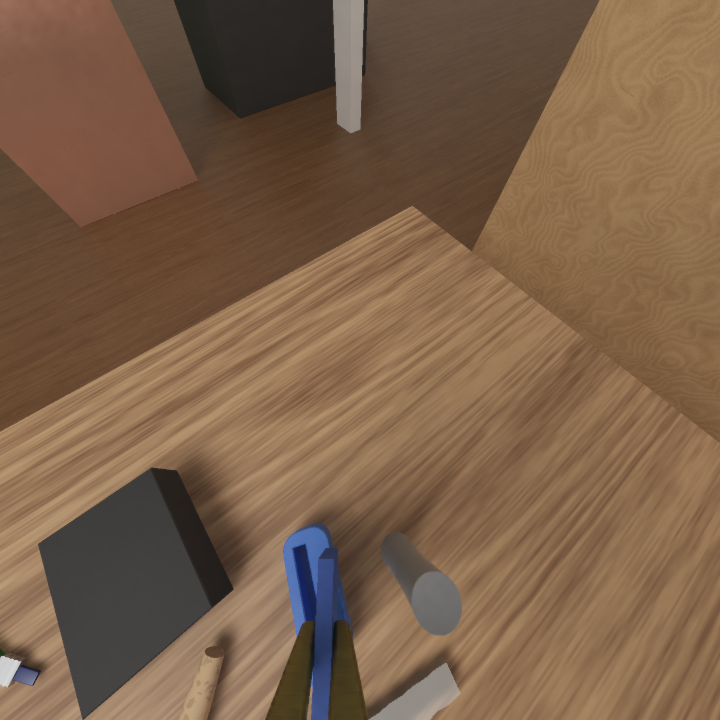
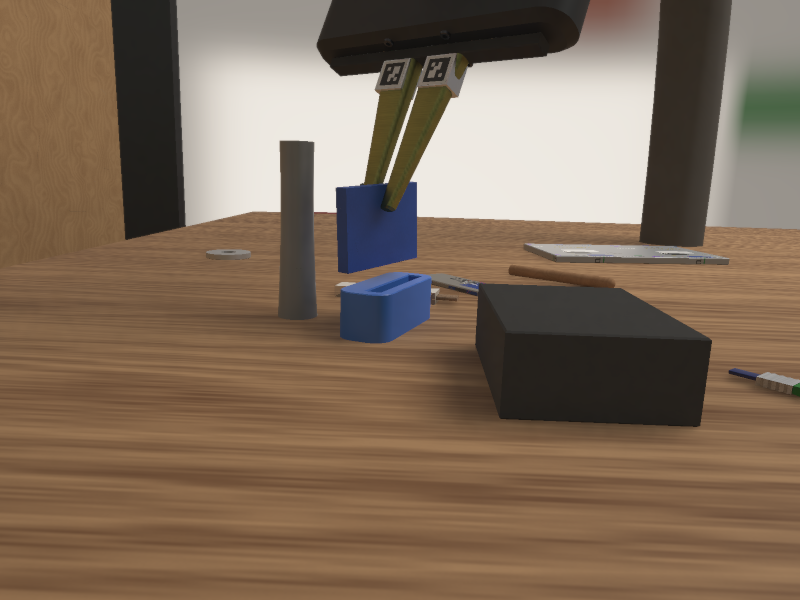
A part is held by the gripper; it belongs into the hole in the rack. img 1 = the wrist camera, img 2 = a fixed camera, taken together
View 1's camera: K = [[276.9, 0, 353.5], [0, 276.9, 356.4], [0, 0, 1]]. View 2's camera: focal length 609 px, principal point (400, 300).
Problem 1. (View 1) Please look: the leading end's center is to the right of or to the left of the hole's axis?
Right

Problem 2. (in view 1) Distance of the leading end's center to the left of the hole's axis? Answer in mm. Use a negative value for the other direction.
-11

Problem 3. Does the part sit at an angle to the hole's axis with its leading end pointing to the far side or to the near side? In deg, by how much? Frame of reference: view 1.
3.3° to the far side

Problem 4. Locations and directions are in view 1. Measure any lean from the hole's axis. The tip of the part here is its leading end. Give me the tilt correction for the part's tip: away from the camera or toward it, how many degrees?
Toward the camera, 3.3°

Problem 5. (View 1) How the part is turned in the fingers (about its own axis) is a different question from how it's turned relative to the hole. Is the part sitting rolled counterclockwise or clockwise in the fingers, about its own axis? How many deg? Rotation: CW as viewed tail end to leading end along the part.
0.0°

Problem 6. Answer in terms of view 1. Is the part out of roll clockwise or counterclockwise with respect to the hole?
Clockwise
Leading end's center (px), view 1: (330, 610)
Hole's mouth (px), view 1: (309, 602)
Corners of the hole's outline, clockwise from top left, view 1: (293, 548), (305, 543), (328, 664), (314, 670)
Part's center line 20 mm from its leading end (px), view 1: (327, 624)
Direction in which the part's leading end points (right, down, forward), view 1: [-0.01, 0.49, 0.87]
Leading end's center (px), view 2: (379, 264)
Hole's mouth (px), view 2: (395, 282)
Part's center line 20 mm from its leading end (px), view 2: (379, 223)
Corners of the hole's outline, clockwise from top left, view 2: (365, 290), (408, 274), (421, 276), (379, 292)
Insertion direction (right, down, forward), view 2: [-0.03, 0.98, 0.20]
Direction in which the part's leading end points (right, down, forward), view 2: [0.00, 0.97, 0.25]
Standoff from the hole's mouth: 7 mm
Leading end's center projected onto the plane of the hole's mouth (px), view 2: (379, 279)
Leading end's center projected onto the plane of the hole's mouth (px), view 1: (331, 604)
